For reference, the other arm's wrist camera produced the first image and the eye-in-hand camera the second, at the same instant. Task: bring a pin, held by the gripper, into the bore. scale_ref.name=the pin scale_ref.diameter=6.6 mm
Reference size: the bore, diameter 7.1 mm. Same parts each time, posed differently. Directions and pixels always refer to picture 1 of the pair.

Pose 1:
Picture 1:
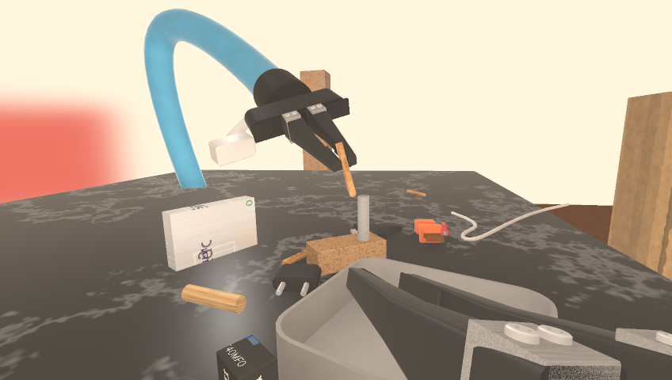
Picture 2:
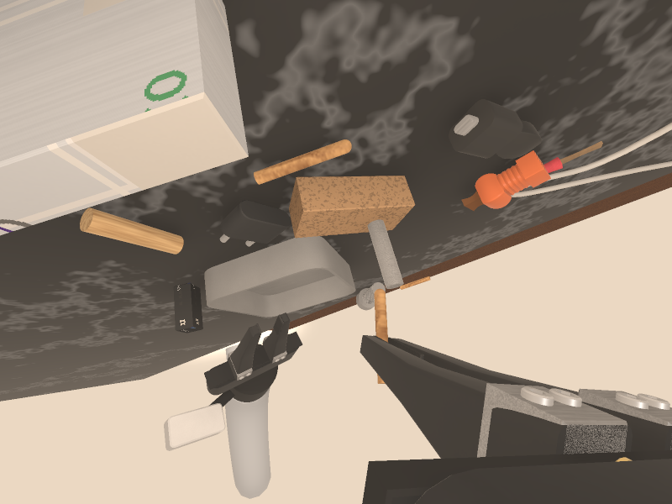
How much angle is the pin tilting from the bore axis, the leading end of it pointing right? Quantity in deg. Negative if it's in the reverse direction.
+14
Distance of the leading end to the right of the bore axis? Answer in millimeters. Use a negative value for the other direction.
-9
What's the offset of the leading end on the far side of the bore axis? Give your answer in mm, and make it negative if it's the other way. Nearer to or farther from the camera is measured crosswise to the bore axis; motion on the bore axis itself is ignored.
-5
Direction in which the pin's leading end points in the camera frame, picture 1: [0.27, 0.93, 0.25]

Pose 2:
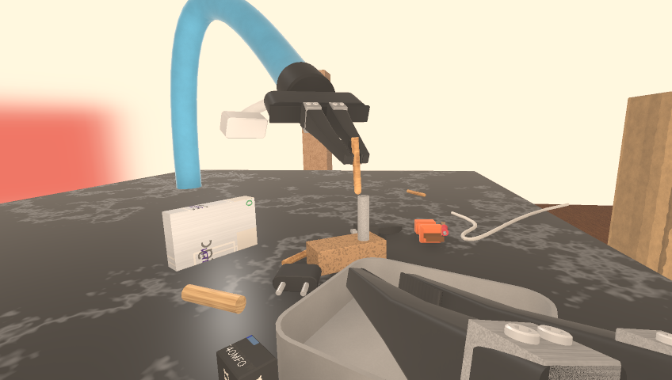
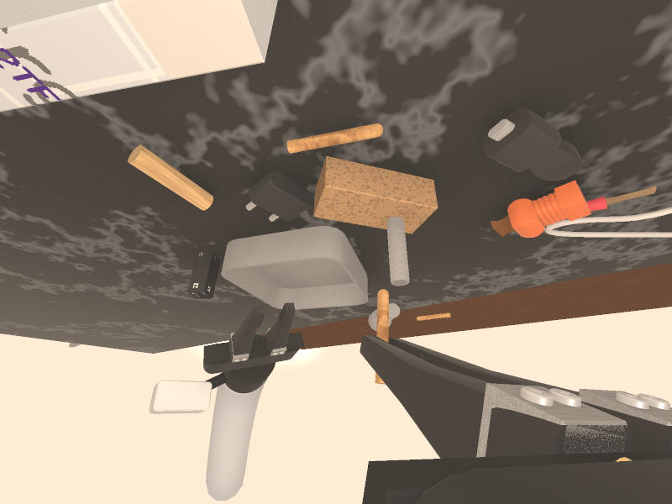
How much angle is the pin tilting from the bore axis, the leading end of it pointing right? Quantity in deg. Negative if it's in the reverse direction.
+3
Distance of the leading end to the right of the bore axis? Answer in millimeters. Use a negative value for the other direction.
-5
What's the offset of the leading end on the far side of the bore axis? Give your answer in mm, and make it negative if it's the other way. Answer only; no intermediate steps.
-9
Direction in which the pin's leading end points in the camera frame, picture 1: [0.08, 0.97, 0.22]

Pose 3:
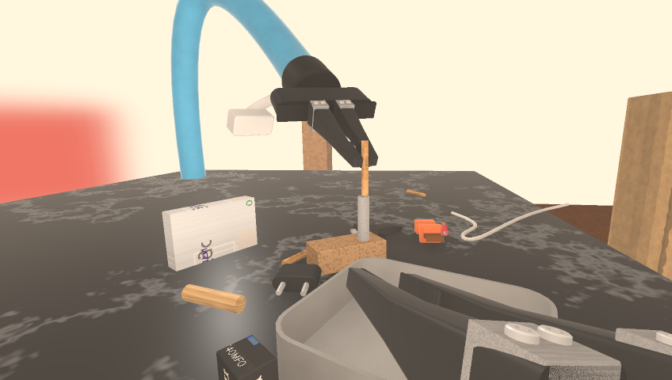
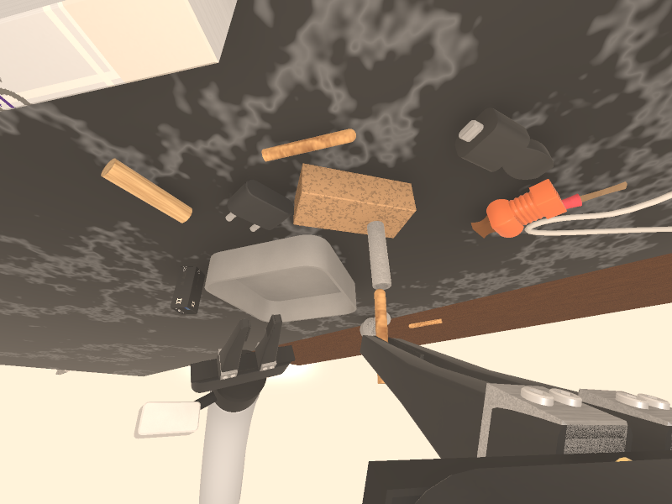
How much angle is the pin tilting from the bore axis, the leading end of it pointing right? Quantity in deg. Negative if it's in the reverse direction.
0
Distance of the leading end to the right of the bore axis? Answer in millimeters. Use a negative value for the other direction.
+2
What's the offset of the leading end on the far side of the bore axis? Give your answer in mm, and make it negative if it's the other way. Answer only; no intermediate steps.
-3
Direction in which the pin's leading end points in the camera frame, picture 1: [0.03, 0.97, 0.24]
